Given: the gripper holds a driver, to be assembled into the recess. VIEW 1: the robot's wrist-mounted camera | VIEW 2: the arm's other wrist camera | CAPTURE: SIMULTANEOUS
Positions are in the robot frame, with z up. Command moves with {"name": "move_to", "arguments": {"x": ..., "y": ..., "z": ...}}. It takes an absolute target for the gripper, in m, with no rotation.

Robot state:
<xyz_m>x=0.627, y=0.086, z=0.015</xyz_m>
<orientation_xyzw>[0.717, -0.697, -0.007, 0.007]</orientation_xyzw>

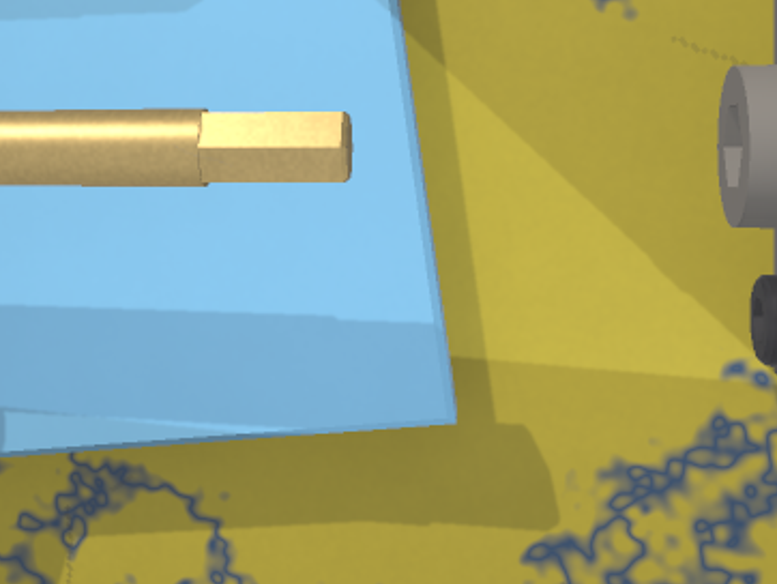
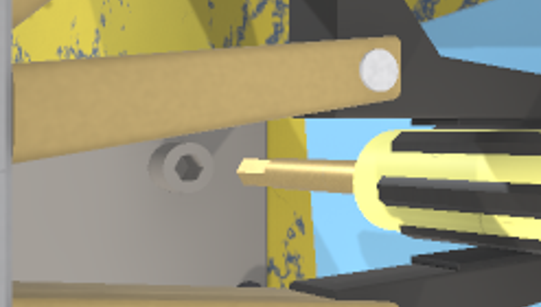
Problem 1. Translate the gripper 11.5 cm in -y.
{"name": "move_to", "arguments": {"x": 0.627, "y": -0.029, "z": 0.015}}
